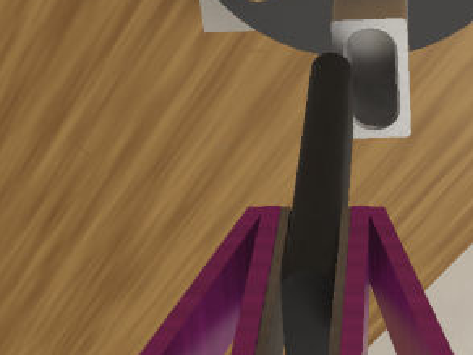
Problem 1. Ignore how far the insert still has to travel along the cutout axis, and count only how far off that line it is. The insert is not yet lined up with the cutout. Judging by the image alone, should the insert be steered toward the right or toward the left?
Toward the right
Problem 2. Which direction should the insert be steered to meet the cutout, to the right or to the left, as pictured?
It should be steered to the right.
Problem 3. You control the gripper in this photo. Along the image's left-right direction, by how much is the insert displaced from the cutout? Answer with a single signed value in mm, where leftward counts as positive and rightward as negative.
+4.9 mm
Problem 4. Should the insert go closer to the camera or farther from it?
Closer
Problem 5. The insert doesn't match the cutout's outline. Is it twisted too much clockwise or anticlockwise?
clockwise
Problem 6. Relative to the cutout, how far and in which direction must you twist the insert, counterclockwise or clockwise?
Twist it 2° counterclockwise.
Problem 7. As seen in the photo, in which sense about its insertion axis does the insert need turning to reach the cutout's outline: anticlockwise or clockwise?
anticlockwise
